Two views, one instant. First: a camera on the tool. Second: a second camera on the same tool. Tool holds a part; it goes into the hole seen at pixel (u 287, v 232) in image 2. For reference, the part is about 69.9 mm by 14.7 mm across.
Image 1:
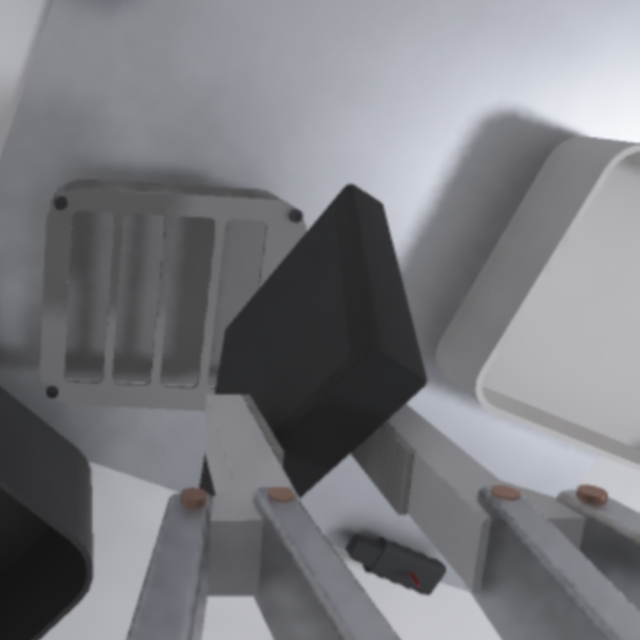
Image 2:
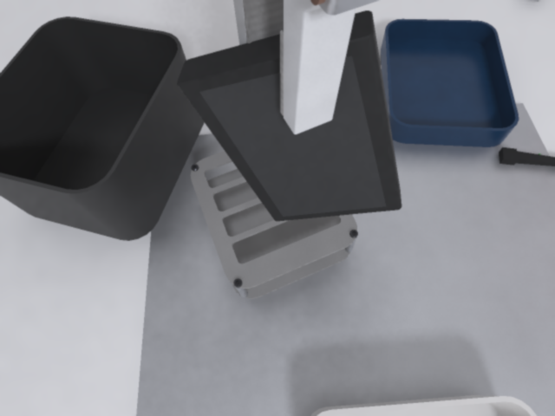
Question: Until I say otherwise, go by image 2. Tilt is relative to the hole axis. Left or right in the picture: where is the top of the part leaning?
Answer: Left

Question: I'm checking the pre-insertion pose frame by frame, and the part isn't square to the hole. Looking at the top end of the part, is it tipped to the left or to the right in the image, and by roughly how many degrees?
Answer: To the left, about 17.6°

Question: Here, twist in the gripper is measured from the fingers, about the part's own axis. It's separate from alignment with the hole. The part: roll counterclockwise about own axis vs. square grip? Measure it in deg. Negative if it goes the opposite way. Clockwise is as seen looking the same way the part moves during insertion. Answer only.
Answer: -29.4

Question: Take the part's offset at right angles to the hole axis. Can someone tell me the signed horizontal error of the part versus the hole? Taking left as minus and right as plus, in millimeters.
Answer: +27 mm

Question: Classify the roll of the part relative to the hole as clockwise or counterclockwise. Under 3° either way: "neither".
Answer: clockwise

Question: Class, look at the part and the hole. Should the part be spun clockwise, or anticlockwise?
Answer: anticlockwise

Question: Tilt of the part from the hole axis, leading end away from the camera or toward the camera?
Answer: toward
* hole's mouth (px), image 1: (236, 308)
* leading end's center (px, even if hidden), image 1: (298, 273)
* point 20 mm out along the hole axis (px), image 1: (246, 323)
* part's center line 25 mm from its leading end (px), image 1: (298, 308)
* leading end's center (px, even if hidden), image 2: (334, 205)
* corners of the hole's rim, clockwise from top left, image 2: (230, 242), (331, 201), (342, 222), (239, 265)
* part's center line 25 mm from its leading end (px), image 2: (323, 178)
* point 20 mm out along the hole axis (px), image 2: (285, 219)
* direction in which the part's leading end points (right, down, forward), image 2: [0.33, 0.53, 0.78]
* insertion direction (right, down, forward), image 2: [0.04, 0.45, 0.89]
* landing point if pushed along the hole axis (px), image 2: (329, 232)
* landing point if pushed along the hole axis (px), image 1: (271, 248)

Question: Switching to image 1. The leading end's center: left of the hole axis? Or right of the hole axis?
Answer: right

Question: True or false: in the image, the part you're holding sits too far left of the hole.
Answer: False

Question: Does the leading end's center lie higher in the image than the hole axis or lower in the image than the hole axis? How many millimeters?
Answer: 24 mm higher

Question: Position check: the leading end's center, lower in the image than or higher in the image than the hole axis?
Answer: higher

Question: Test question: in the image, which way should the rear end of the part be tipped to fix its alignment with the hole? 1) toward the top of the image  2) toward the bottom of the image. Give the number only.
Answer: 1

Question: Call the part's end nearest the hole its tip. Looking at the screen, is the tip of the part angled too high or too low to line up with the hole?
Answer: Too high
